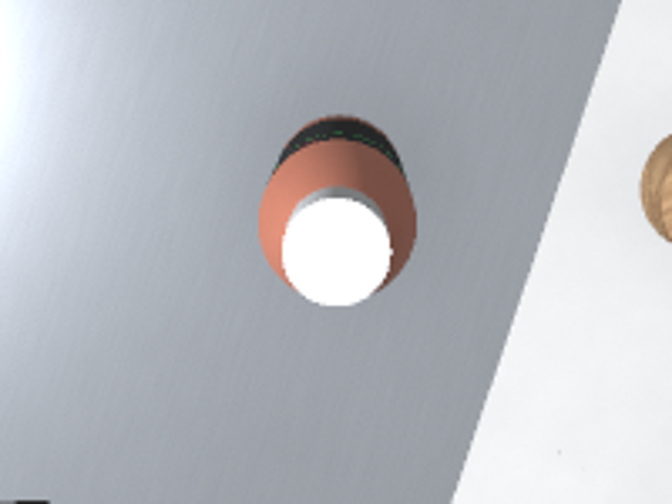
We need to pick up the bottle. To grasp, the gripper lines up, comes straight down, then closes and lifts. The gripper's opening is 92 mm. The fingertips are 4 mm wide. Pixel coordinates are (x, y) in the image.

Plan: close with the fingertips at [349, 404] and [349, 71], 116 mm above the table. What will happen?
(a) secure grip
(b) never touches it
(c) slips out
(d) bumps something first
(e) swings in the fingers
a
